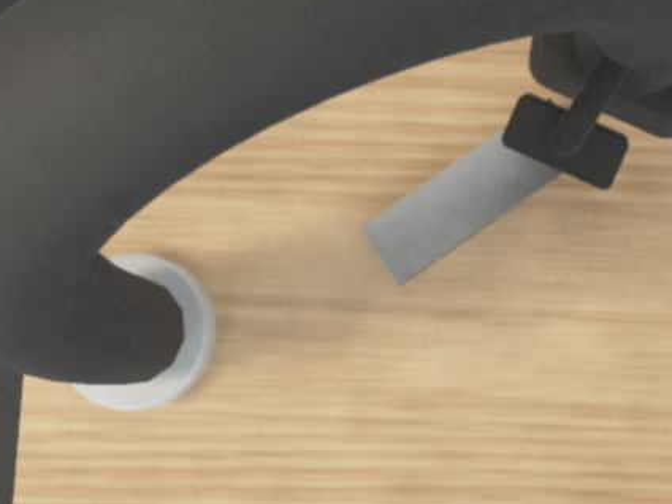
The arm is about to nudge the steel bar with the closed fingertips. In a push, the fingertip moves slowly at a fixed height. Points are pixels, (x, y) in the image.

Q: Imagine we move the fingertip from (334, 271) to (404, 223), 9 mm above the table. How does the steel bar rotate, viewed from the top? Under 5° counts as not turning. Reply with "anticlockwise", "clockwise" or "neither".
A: neither
